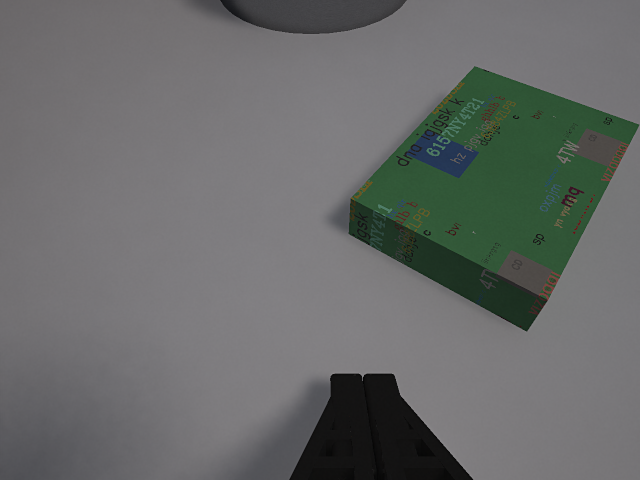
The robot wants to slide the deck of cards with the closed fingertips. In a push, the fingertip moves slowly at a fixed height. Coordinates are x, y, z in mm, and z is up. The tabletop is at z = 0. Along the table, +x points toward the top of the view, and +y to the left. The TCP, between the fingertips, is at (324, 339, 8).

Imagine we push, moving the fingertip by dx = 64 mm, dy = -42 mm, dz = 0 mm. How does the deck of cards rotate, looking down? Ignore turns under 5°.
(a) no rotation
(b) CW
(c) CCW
a

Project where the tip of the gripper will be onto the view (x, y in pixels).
(470, 219)

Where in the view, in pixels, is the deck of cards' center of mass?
(496, 178)

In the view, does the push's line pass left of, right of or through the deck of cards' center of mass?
Through it

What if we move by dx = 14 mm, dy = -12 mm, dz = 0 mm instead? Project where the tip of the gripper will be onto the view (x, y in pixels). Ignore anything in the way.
(402, 349)

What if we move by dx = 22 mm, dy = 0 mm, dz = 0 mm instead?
(358, 326)
